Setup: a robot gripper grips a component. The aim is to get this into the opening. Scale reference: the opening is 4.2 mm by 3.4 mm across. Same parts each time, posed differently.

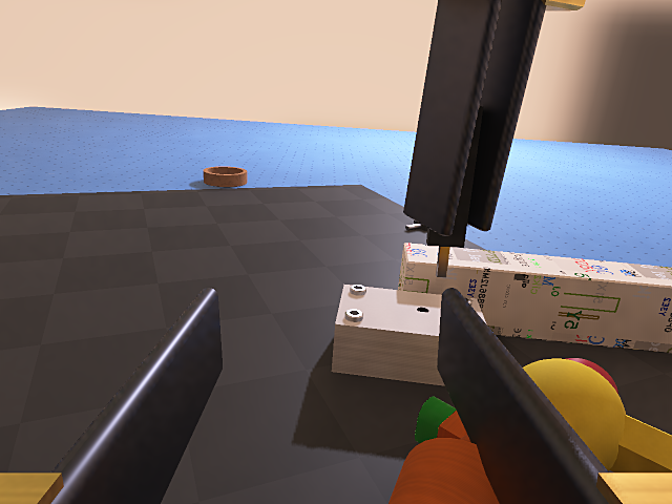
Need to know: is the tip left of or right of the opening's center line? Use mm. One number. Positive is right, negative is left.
4.1
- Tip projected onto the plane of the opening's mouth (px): (435, 312)
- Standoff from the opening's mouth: 13.3 mm

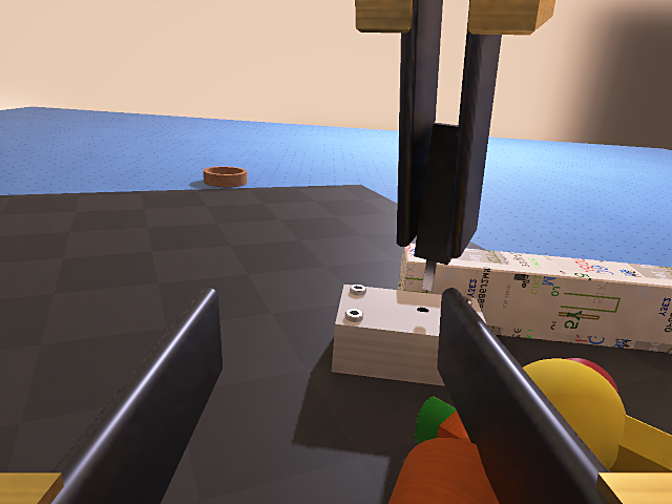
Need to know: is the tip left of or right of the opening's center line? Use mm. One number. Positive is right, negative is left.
0.3
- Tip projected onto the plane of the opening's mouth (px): (424, 308)
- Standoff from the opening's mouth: 7.6 mm

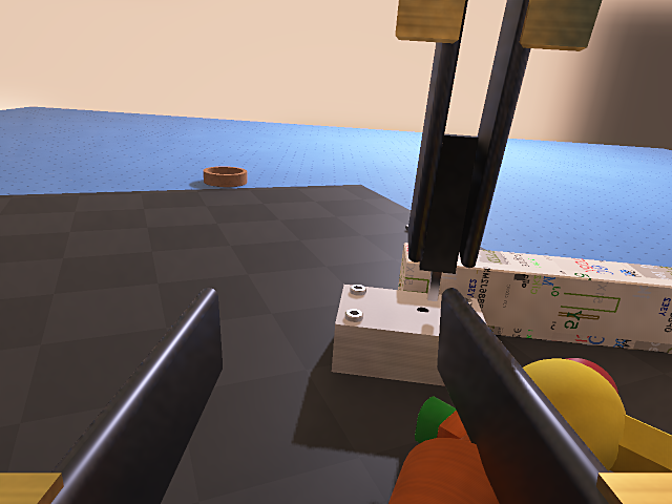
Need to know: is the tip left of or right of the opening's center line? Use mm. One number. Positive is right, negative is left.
2.5
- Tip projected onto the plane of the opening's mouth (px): (430, 313)
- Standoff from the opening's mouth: 5.1 mm

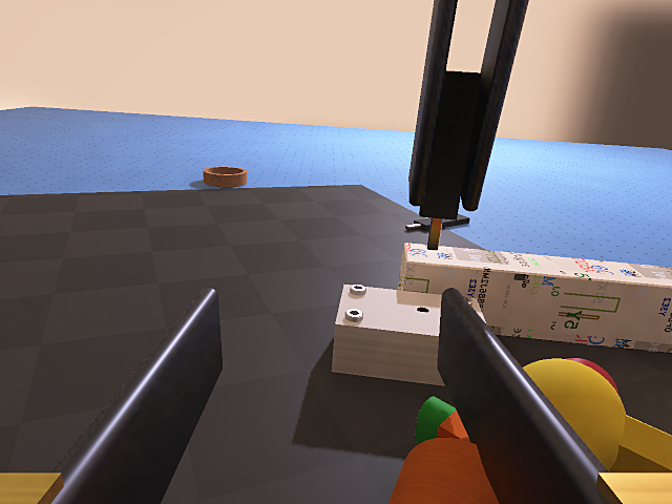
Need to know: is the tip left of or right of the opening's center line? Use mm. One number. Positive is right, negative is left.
0.0
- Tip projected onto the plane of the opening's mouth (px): (422, 310)
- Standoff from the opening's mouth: 22.2 mm

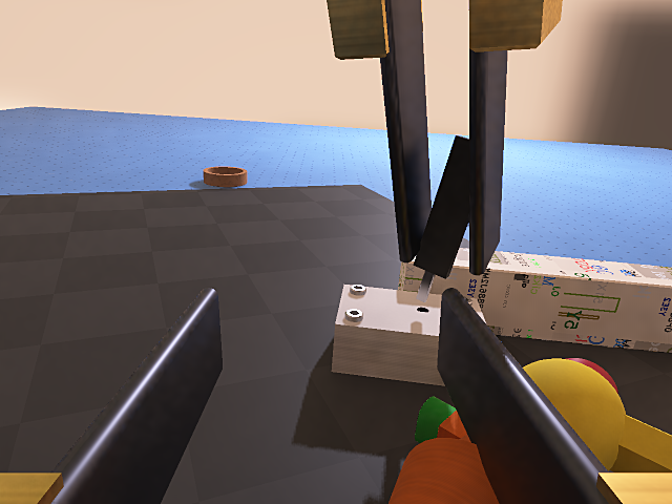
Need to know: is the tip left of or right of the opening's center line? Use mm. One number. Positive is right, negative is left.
-1.1
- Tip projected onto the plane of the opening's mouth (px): (419, 312)
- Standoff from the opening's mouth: 4.6 mm

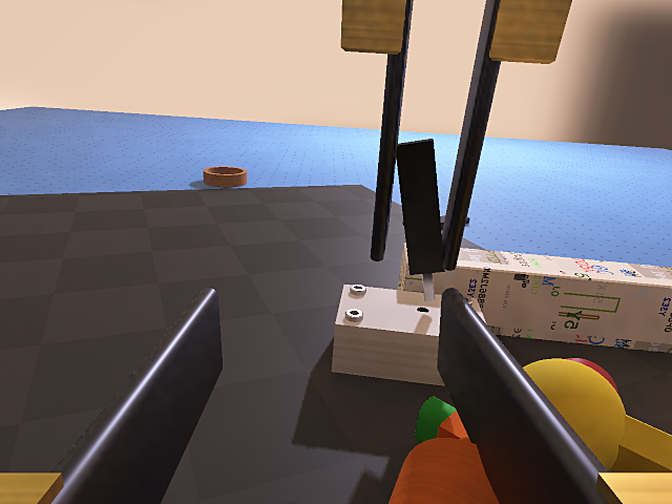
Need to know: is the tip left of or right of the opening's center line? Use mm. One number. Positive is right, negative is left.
1.7
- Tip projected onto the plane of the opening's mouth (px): (428, 309)
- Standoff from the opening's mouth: 3.4 mm

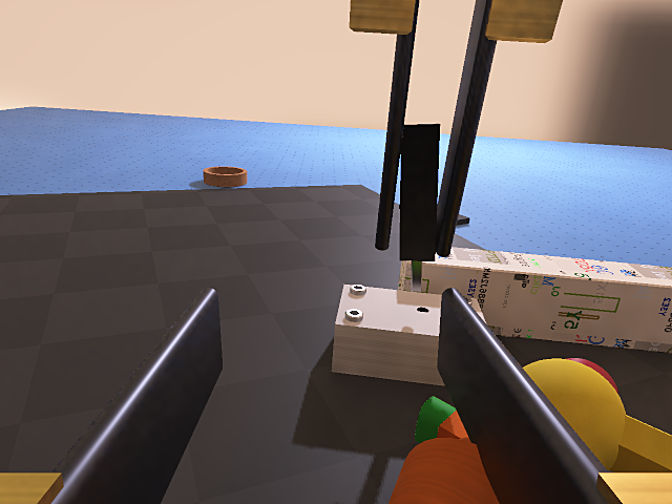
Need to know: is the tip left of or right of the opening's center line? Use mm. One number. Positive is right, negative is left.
-3.2
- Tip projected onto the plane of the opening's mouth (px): (413, 310)
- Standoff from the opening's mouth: 7.4 mm

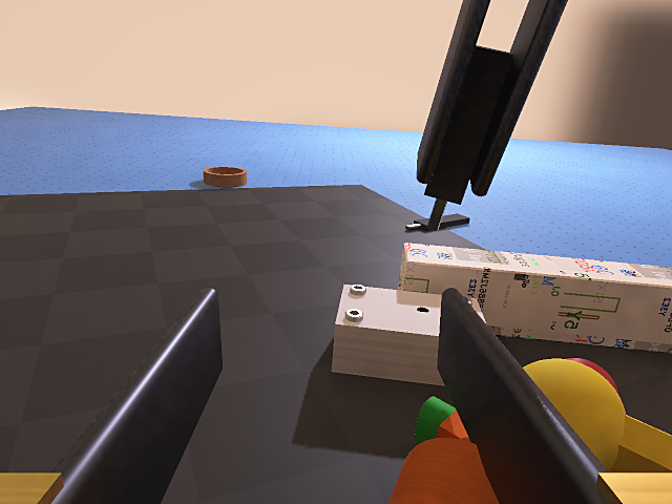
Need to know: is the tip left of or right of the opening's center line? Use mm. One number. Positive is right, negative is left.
-1.0
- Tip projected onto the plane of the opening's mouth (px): (420, 309)
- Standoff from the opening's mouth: 29.0 mm
